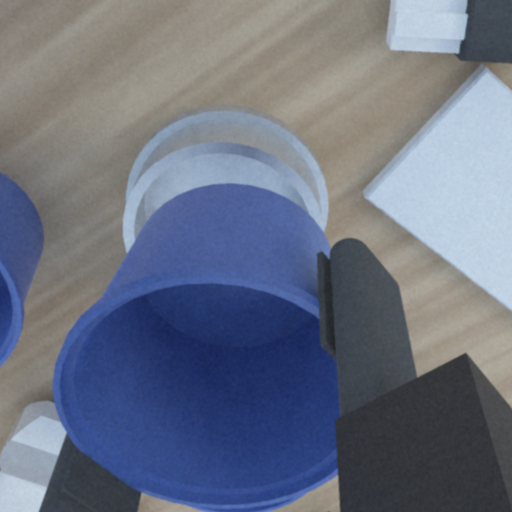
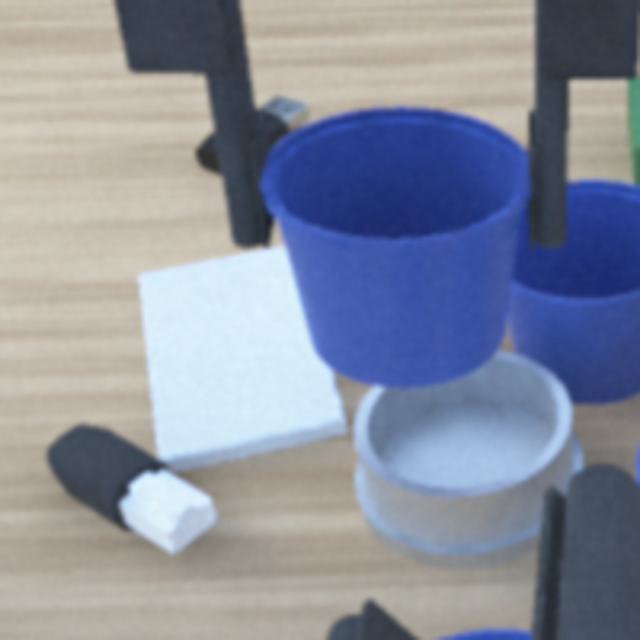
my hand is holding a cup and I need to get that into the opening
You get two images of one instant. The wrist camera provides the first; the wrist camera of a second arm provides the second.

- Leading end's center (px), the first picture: (234, 271)
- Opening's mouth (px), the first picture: (223, 237)
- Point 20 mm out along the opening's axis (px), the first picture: (217, 283)
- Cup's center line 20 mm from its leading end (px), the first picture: (225, 342)
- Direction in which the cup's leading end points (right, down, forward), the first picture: [0.00, -0.56, 0.83]
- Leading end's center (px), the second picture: (408, 327)
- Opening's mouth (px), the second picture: (463, 418)
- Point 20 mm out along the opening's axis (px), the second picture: (453, 345)
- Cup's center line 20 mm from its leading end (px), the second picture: (402, 239)
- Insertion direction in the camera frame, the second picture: [0.00, 0.72, 0.69]
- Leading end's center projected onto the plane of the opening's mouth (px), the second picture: (425, 432)
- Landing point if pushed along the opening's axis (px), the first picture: (241, 206)
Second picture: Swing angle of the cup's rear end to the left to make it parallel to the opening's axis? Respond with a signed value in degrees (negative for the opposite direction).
+4.3
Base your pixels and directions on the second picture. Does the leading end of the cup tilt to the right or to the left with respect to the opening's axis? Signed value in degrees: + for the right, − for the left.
-4.3
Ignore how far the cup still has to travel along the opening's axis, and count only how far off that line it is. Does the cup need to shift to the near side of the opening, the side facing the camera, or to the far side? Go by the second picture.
far
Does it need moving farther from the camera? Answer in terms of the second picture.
Yes.
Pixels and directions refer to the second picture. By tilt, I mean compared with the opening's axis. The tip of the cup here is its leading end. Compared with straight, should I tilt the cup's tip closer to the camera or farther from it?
Farther from the camera.
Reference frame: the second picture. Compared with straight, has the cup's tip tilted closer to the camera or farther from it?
Closer to the camera.
